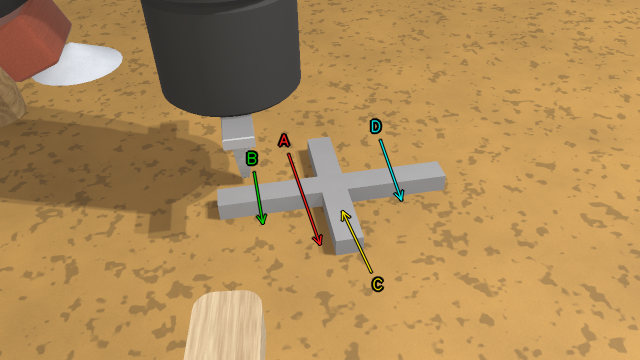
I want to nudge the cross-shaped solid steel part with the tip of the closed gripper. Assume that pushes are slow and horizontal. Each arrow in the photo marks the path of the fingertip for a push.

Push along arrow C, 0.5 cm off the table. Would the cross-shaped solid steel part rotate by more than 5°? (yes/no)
no
